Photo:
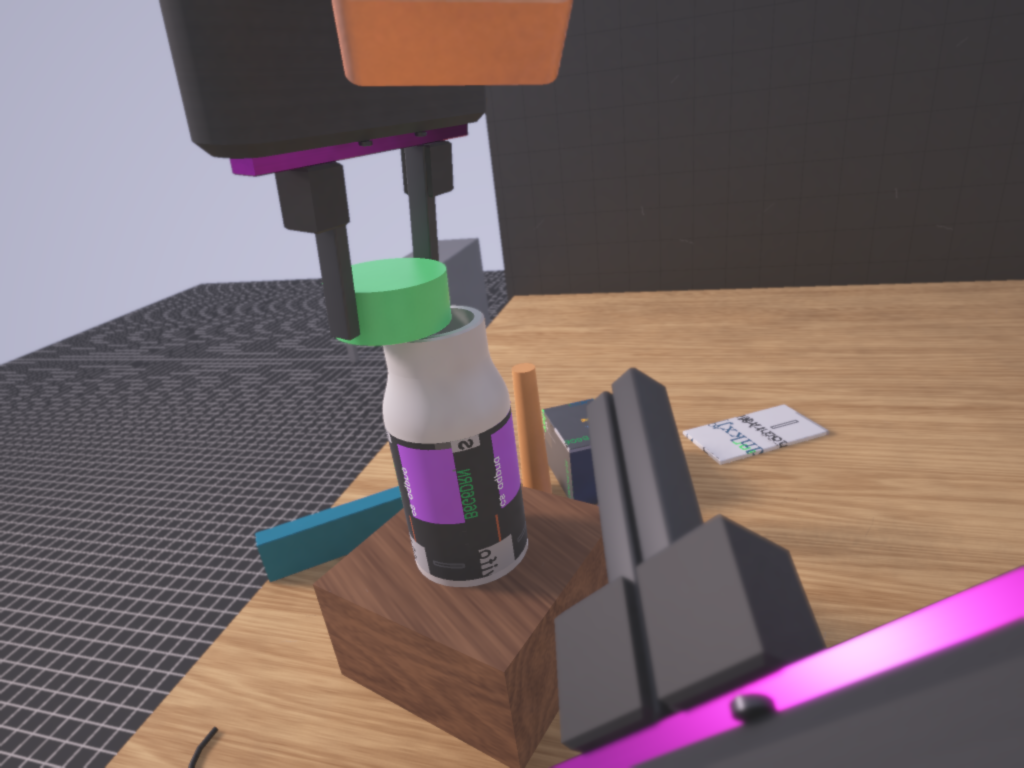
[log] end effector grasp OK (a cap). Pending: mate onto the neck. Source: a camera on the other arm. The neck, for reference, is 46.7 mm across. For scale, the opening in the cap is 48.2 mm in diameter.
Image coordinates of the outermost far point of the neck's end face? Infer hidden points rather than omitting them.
[428, 307]

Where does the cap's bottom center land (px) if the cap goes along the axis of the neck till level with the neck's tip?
[393, 328]

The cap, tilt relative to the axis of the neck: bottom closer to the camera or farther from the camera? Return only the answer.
Farther

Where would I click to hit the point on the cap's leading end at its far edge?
[390, 305]

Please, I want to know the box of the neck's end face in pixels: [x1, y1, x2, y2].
[382, 305, 481, 339]

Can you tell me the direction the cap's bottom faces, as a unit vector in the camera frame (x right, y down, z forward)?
[0.06, 0.90, 0.44]

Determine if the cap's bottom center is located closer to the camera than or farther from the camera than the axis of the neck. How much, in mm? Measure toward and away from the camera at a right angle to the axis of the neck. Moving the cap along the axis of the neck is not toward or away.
Closer, 1.0 mm

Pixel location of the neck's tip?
[432, 321]

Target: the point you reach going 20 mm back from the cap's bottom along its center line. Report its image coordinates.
[385, 279]

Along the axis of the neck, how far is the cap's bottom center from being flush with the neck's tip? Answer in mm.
2.6 mm

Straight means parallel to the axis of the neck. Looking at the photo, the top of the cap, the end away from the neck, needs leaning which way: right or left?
left

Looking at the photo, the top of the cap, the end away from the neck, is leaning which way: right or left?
right

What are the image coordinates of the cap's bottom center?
[392, 323]
